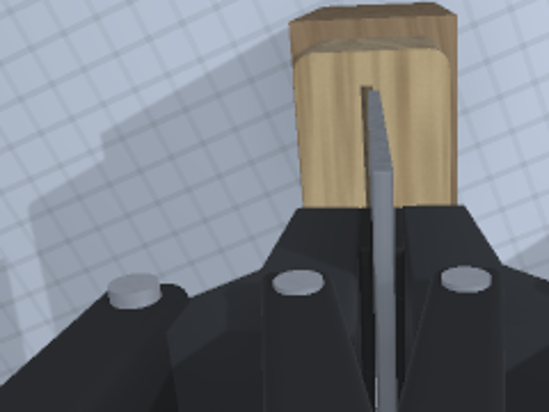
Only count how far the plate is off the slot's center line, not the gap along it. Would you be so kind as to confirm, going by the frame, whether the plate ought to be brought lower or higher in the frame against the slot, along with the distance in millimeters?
Lower, 3.5 mm

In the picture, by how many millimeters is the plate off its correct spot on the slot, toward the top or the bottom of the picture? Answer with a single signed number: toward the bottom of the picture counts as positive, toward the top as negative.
-3.5 mm

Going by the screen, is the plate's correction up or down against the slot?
The correction is down on the screen.

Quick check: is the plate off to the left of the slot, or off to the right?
It's off to the right.

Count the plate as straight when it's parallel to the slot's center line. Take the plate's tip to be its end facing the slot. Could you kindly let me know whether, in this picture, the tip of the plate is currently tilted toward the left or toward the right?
The tip is tilted toward the left.
